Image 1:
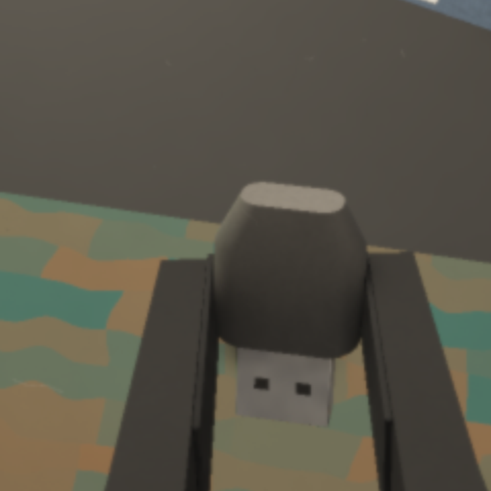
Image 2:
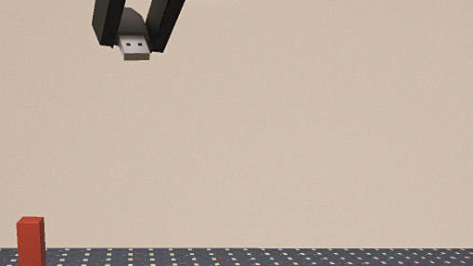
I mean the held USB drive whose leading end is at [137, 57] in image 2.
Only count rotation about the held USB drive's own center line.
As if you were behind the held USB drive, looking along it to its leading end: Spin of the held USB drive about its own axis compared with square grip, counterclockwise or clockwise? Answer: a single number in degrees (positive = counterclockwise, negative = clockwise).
-11
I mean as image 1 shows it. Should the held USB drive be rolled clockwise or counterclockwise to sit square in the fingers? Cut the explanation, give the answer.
counterclockwise
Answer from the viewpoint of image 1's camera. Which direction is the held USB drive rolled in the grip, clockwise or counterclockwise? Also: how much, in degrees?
clockwise, 11°
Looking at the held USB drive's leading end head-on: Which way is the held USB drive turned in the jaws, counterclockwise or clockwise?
counterclockwise
